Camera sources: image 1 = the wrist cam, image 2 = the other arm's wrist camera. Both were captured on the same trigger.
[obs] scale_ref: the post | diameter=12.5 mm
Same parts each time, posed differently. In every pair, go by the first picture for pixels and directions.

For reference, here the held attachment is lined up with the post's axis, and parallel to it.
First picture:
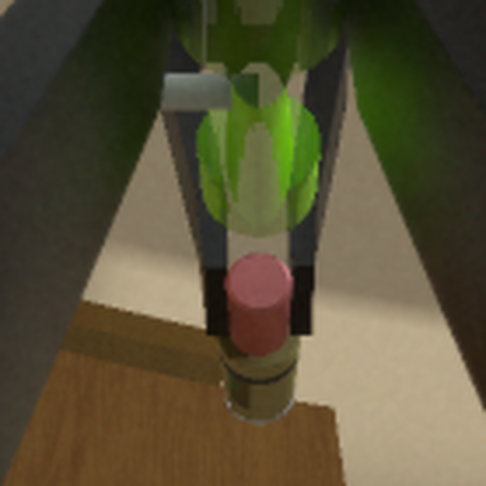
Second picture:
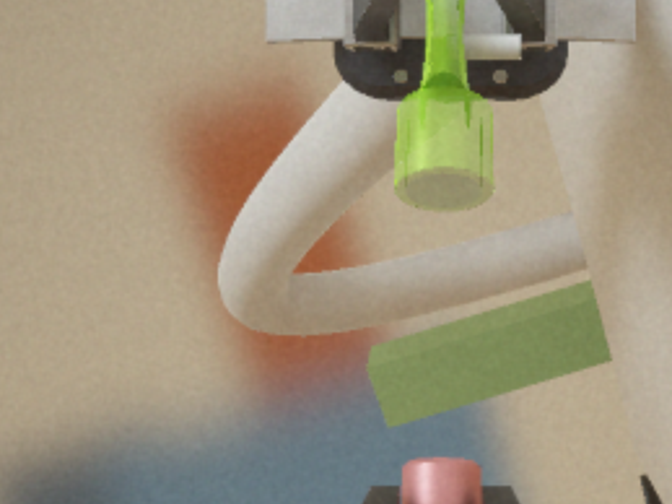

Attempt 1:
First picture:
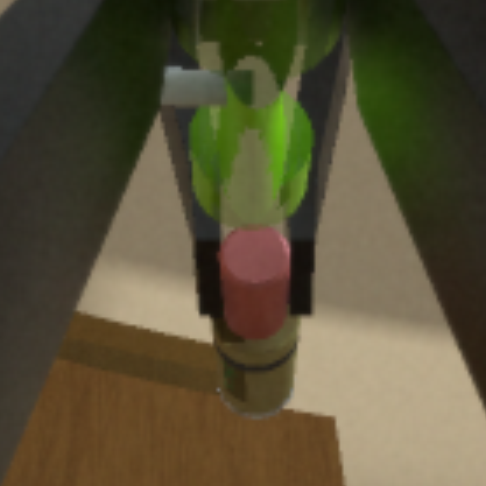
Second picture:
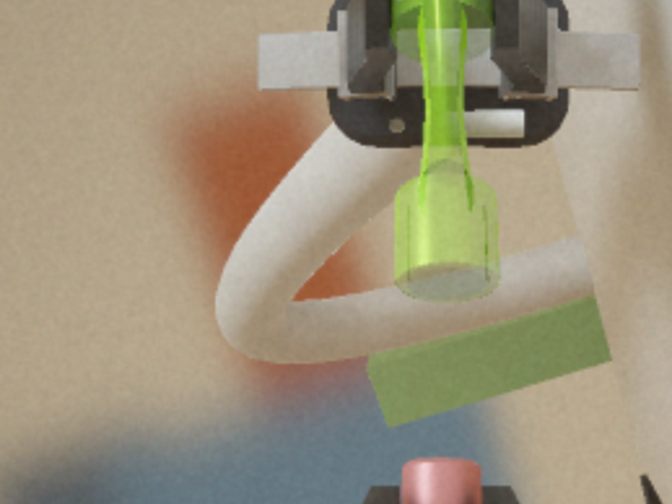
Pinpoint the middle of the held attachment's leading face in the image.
(249, 179)
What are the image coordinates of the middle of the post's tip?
(254, 254)
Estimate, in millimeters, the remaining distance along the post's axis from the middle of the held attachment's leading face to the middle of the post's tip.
29.2 mm

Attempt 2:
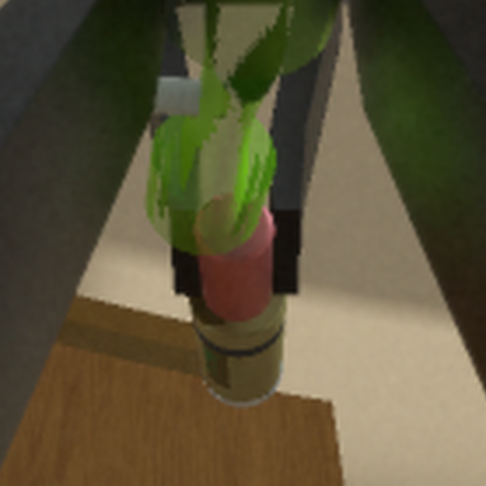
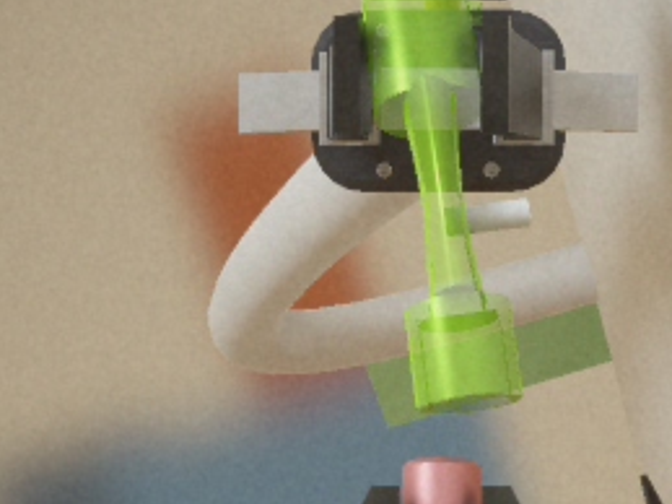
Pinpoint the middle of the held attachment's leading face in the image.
(202, 204)
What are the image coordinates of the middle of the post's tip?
(233, 226)
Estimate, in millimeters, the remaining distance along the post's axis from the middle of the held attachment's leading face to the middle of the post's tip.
9.4 mm

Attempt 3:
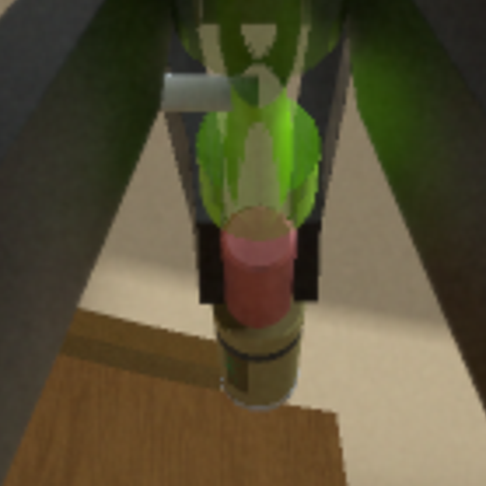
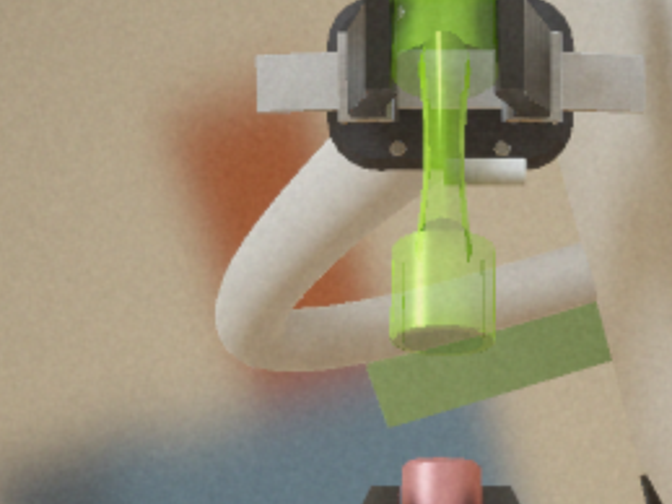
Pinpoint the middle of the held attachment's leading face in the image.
(258, 189)
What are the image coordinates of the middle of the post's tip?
(258, 236)
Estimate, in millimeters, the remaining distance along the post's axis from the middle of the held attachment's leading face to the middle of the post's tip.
19.7 mm

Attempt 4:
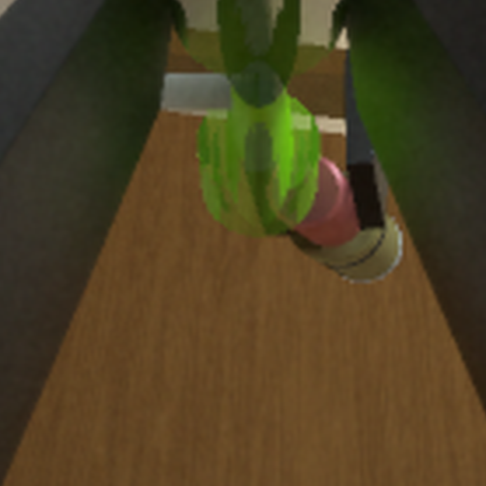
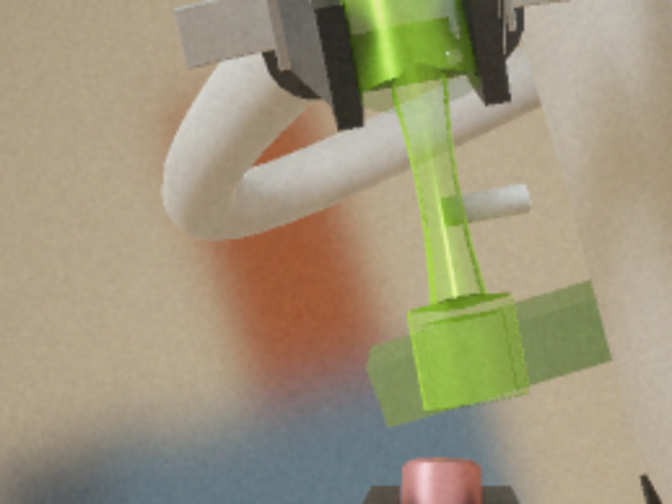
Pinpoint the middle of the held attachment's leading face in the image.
(258, 186)
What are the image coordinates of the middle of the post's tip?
(304, 189)
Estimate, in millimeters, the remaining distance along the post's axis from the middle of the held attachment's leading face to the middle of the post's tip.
9.9 mm
